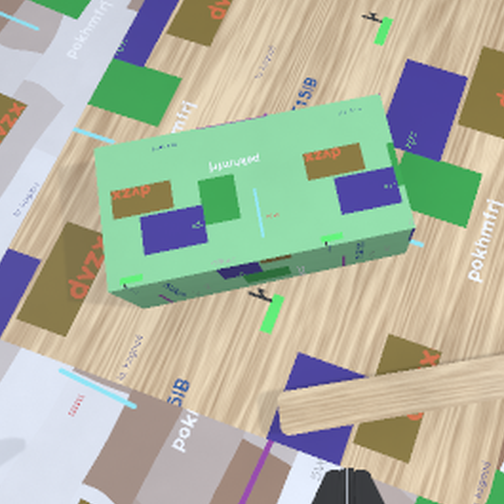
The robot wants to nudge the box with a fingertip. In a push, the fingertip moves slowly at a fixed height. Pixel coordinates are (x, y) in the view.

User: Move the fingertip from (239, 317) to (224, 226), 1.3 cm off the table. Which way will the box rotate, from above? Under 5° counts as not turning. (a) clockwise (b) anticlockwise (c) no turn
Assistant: a
